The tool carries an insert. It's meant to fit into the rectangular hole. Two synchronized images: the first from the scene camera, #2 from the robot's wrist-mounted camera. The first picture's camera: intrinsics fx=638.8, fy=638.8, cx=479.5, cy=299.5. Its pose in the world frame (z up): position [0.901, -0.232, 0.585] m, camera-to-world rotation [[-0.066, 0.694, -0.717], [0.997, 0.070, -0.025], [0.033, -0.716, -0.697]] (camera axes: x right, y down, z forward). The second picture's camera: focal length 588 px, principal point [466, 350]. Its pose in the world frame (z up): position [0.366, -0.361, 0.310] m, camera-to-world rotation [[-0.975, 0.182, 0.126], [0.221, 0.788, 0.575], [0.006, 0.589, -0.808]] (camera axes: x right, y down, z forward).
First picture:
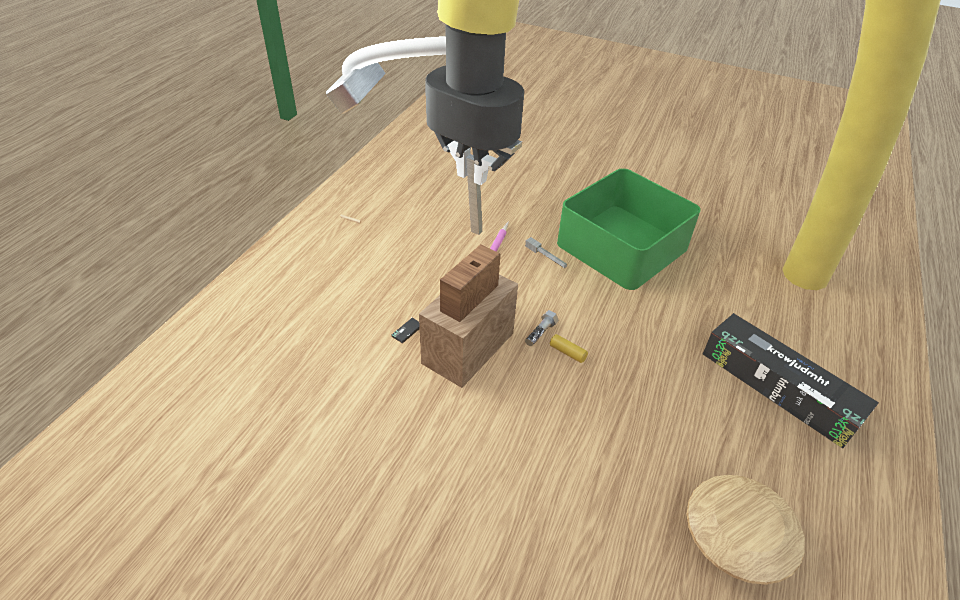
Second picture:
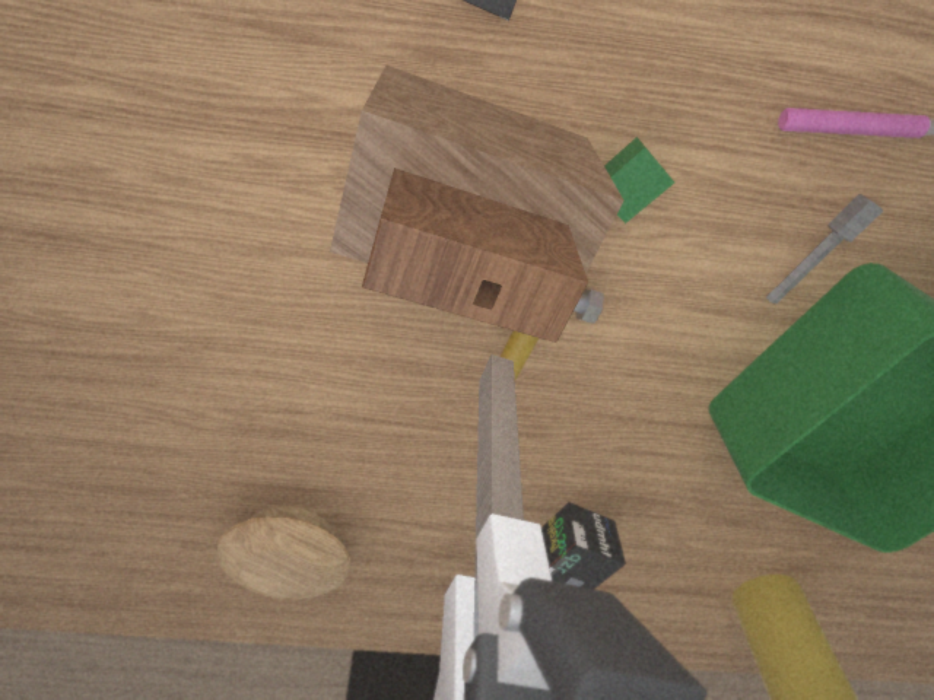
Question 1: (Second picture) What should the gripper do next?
Swing the insert's tail end 4° farther from the camera, pivoting on its tip. Shift the insert 1.0 mm left. Then slide it straight in.
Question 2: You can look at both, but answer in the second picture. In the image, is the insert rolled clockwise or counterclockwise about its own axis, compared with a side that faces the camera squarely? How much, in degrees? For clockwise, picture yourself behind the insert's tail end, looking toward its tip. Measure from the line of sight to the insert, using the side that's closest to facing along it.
clockwise, 21°
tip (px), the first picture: [476, 231]
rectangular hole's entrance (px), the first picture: [475, 263]
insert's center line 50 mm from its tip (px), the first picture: [474, 191]
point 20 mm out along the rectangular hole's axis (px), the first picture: [475, 249]
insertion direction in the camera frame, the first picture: [-0.03, 0.72, 0.70]
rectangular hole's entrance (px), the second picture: [487, 295]
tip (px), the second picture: [496, 371]
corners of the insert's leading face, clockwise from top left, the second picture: [491, 354], [513, 361], [501, 388], [478, 382]
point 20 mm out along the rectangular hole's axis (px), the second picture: [489, 327]
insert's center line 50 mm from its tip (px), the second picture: [498, 501]
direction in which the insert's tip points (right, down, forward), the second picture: [0.03, -0.53, 0.85]
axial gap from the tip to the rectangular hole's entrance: 43.0 mm
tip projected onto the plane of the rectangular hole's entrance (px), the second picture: [490, 295]
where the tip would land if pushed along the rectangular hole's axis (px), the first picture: [475, 263]
